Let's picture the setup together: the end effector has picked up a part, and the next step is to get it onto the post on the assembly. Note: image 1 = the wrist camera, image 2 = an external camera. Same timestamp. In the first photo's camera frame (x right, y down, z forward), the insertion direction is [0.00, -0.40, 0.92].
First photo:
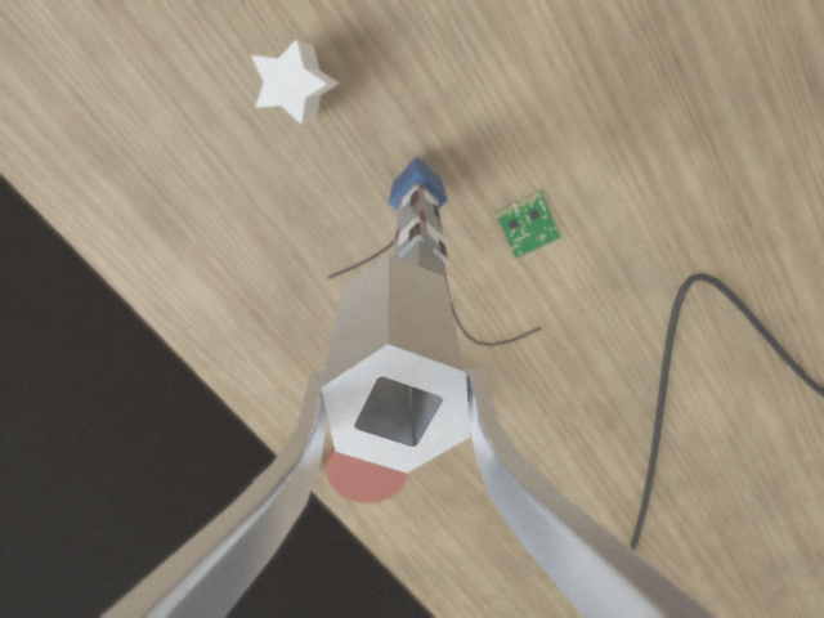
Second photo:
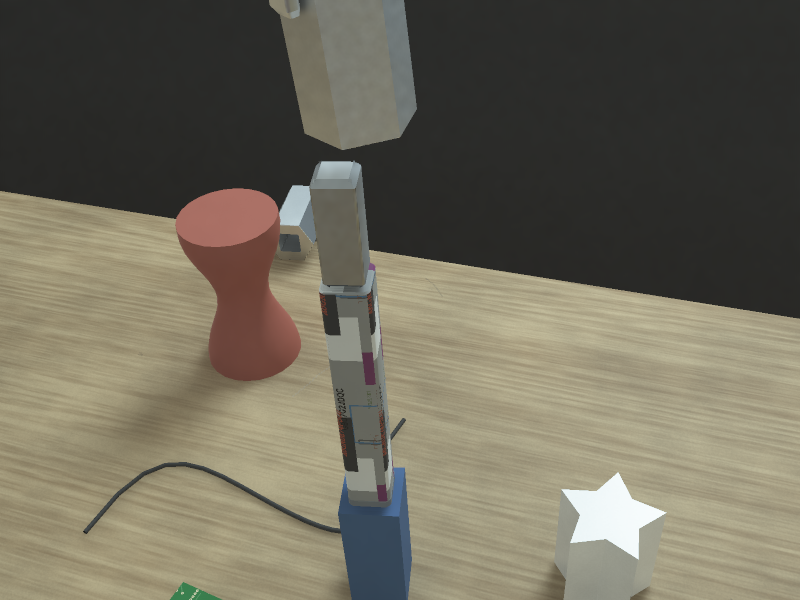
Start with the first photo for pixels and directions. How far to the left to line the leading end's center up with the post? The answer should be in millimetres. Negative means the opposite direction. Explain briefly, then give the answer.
Leading end at x=396, y=307, post at x=421, y=304
Gap along the axis ≈ 14.1 mm
Pushed straight on, it lands at x=397, y=288
Its miss has a component of 24.0 px to the left
Scale that way ≈ 3.5 px/mm
Offset = 24.0 / 3.5 = 6.9 mm
=> -6.9

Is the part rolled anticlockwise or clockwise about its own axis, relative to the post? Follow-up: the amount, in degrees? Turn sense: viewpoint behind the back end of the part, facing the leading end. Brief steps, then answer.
Across its leading end, its midline runs from x=345, y=288 to x=445, y=326
Matched to the post, that would run from x=354, y=274 to x=435, y=339
So it's rolled about 19° anticlockwise
=> anticlockwise, 19°

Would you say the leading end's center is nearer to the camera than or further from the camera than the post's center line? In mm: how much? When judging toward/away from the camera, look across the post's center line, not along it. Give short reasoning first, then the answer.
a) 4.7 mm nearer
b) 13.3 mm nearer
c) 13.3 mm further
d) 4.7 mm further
The first photo: leading end at x=396, y=307, post at x=421, y=304
The second photo: leading end at x=361, y=122, post at x=334, y=170
Let g be the gap along the axis, d the offset away from the first photo's camera, and s the offset to the right in the first photo
s ≈ -6.8 mm
In the first photo it looks 0.8 mm out along the axis: 0.39 g + 0.92 d + 0.05 s = 0.8
In the second photo it looks 11.6 mm out along the axis: 0.86 g + 0.45 d - 0.25 s = 11.6
Solving: g = 14.0 mm, d = -4.7 mm
=> a

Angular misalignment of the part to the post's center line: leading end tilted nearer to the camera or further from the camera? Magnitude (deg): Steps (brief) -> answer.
If it were straight, the part would be seen about 24° from end-on
It's seen about 27° from end-on
Its back end leans 27 - 24 = 3° further from the camera, so its leading end points nearer to the camera
=> nearer, 3°

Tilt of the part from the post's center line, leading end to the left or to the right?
left
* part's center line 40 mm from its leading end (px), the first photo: x=397, y=403
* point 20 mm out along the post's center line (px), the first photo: x=422, y=335
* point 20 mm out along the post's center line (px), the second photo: x=327, y=103
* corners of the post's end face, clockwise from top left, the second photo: x=319, y=160, x=356, y=160, x=351, y=180, x=312, y=180
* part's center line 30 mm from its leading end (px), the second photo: x=342, y=9
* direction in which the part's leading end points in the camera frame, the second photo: [0.12, 0.78, 0.62]
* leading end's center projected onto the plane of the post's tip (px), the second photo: x=365, y=168
